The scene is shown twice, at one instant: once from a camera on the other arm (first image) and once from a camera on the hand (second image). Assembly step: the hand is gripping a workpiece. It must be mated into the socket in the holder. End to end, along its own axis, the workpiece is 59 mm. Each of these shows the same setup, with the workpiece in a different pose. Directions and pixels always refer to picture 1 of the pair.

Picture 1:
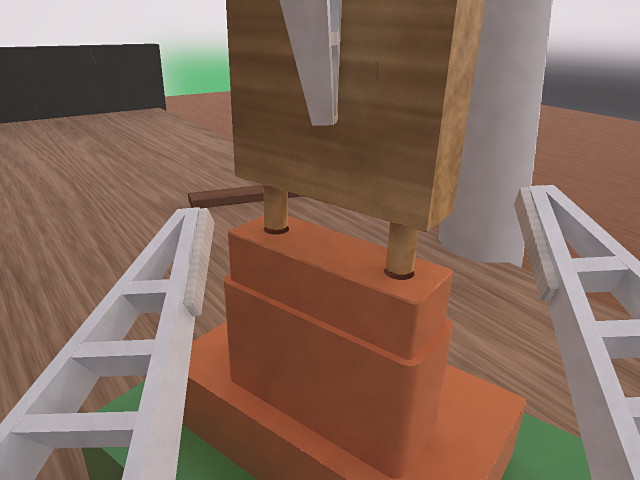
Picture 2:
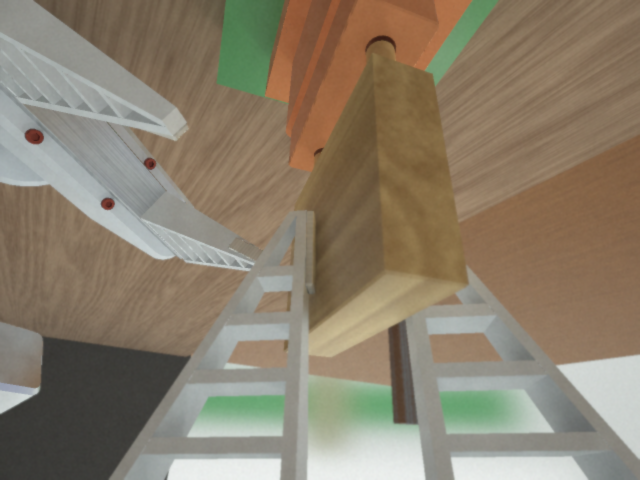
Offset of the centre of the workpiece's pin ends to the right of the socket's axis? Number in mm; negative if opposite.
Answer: 0

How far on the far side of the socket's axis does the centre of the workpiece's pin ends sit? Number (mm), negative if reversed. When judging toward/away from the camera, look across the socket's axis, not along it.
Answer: 0

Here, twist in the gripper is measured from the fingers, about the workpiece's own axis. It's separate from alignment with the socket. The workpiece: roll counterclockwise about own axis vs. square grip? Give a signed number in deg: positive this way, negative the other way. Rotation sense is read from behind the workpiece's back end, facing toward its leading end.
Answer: -25

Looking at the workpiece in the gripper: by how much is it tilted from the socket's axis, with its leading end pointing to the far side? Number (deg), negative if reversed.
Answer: 0

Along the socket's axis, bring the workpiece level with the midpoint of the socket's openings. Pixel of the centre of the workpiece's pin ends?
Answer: (332, 249)

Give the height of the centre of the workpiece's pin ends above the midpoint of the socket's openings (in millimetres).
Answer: 1 mm

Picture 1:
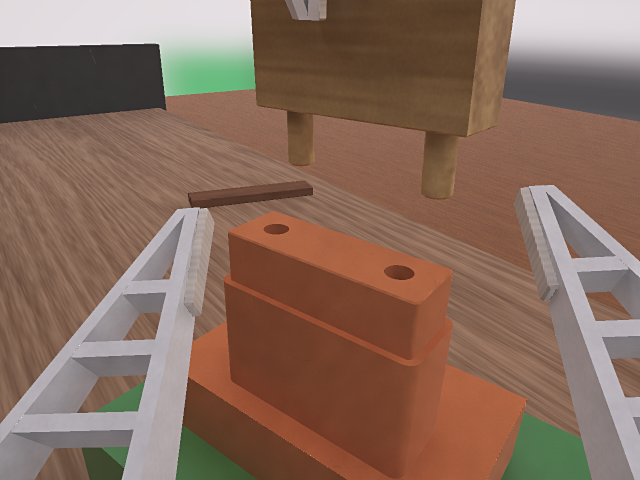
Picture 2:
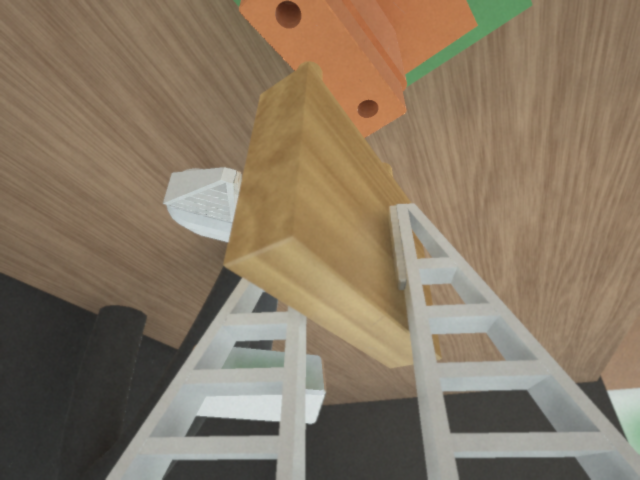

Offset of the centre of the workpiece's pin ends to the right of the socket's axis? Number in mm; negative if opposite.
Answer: 6

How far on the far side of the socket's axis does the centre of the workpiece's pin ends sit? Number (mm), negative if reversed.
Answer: -4

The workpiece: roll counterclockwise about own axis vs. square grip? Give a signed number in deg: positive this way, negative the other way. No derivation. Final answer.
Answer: 29

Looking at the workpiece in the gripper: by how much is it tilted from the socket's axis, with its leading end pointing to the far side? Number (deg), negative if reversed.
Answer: -1

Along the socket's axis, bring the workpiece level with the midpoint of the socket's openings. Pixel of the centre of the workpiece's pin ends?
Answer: (356, 257)

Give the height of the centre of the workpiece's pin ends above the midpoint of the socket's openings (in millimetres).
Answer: 21 mm
